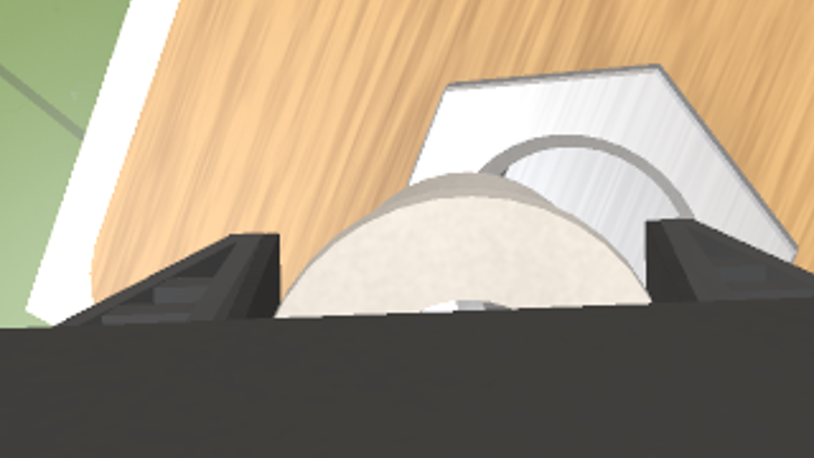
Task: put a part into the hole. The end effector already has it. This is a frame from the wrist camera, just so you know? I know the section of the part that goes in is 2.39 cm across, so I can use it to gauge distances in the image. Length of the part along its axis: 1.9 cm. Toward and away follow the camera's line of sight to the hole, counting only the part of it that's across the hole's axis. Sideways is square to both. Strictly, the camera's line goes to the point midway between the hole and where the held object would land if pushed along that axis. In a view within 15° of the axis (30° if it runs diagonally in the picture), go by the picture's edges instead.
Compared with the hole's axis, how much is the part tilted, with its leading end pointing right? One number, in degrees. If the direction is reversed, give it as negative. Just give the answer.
-15
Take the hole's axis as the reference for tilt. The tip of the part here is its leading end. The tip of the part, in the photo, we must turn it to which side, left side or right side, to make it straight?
right
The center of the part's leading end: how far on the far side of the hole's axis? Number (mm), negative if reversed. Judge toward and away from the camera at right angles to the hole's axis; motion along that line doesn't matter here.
-1.4
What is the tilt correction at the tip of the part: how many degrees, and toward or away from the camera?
10° toward the camera
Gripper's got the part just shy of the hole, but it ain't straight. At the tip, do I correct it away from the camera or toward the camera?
Toward
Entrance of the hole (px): (574, 266)
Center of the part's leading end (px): (465, 299)
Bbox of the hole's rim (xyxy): [463, 152, 690, 379]
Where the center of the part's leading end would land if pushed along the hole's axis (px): (523, 217)
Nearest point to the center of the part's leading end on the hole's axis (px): (525, 358)
